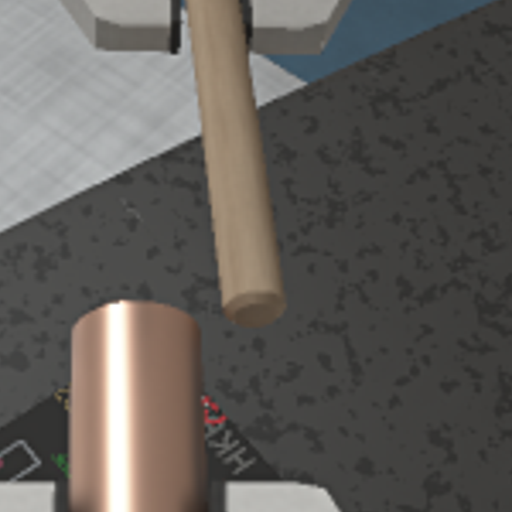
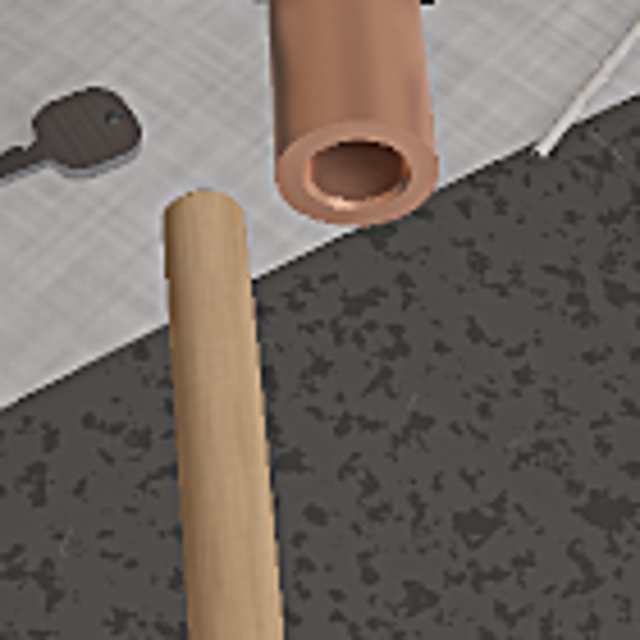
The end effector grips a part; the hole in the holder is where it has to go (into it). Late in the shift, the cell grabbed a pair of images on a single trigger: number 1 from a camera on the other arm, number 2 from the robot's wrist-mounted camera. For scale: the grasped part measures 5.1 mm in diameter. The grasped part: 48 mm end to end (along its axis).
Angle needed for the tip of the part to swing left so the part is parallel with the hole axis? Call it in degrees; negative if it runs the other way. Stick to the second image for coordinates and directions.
-3
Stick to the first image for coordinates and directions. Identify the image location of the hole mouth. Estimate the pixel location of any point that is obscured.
(136, 336)
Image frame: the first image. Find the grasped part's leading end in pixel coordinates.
(255, 315)
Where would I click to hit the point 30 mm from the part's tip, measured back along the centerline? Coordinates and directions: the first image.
(218, 45)
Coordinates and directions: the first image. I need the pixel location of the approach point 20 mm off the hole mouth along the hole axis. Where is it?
(133, 141)
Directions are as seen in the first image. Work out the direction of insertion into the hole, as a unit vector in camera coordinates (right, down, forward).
[0.00, 0.91, -0.41]
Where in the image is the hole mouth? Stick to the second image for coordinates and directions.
(357, 175)
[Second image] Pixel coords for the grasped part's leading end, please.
(202, 208)
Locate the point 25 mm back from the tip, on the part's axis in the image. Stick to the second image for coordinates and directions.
(230, 562)
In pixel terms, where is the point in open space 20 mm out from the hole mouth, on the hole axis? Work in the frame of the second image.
(375, 444)
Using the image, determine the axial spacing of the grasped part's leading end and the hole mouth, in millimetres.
2.4 mm
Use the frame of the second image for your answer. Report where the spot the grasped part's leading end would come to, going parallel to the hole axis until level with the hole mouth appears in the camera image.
(202, 179)
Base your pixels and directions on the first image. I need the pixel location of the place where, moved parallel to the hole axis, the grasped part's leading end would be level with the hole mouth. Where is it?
(257, 340)
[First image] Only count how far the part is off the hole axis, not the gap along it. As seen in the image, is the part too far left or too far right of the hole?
Too far right
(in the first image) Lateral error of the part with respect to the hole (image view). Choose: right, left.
Right
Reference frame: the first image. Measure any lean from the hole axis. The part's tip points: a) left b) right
b
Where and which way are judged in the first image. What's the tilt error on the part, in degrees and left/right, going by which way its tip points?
3° right
